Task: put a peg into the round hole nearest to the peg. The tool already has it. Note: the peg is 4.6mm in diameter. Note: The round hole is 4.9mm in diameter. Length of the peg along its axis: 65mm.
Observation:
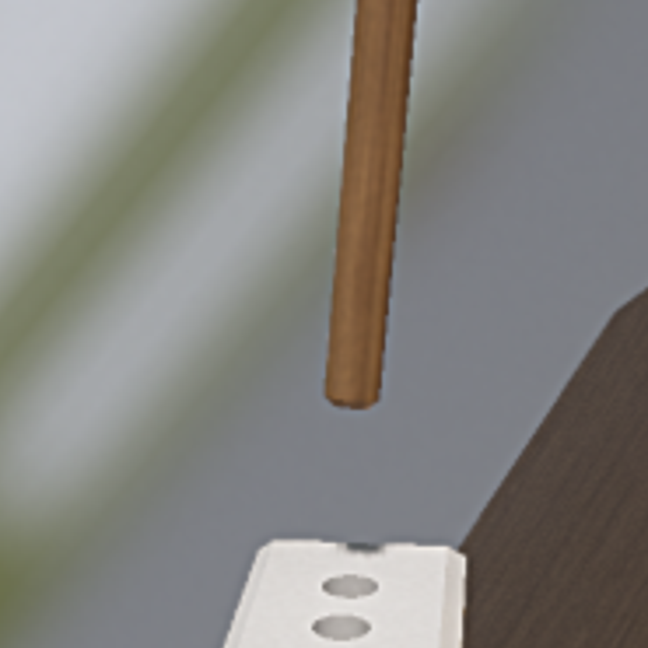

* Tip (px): [350, 406]
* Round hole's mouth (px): [350, 586]
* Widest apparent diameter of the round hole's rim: 56 px
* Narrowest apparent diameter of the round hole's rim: 23 px
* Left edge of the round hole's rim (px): [322, 586]
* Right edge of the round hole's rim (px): [378, 586]
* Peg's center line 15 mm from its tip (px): [368, 208]
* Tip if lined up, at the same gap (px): [350, 406]
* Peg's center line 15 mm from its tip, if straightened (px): [351, 211]
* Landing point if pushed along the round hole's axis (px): [350, 586]

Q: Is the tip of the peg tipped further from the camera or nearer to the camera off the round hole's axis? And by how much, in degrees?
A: 10.2 degrees nearer

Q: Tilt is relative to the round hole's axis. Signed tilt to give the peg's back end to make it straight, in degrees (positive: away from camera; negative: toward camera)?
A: -10.2°

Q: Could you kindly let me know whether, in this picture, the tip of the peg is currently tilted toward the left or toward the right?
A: The tip is tilted toward the left.
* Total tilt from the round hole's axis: 11.4 degrees
